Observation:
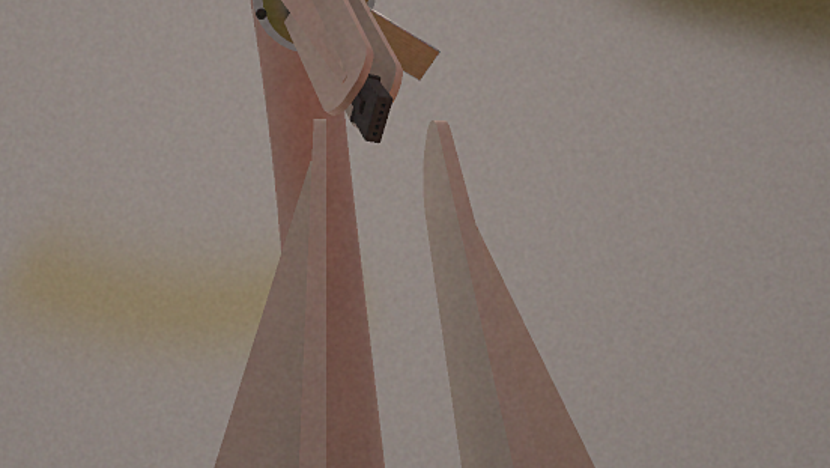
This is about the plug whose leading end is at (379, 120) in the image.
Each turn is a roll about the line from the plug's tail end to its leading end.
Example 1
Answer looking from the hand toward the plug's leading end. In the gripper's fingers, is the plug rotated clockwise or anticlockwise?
clockwise
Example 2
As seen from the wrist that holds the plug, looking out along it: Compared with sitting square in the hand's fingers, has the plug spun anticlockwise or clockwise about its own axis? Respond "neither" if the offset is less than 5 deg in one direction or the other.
clockwise
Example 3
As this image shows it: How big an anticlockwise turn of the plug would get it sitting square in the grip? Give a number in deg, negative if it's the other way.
-18
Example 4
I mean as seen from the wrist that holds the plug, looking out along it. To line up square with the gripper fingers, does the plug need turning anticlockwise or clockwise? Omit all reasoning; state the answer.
anticlockwise
